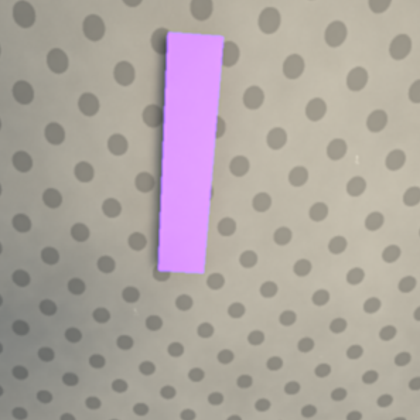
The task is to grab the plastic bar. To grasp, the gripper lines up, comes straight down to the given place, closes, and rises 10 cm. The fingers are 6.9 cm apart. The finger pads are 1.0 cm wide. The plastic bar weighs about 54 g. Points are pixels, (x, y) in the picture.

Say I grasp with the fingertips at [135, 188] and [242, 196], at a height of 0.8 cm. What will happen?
It's held firmly, and lifts cleanly.
